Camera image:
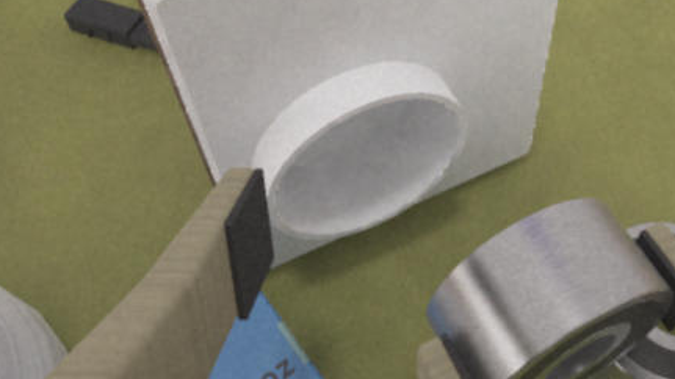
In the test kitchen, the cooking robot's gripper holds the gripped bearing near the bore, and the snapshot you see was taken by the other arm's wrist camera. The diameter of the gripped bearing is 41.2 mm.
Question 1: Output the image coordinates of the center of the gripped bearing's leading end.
(521, 267)

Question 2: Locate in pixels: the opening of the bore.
(372, 170)

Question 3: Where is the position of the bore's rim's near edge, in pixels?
(339, 124)

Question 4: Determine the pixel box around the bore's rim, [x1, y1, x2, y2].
[276, 100, 459, 233]

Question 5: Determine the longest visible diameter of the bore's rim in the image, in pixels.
201

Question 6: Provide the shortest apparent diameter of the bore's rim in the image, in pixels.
103

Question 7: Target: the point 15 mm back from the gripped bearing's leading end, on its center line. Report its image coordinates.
(564, 334)

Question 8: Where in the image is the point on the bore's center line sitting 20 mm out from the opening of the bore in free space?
(414, 246)

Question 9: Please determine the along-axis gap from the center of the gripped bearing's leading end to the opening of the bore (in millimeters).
34.4

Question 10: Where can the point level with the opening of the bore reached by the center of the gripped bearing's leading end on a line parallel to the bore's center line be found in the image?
(438, 138)

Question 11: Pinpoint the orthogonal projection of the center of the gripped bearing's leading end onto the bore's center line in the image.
(449, 307)
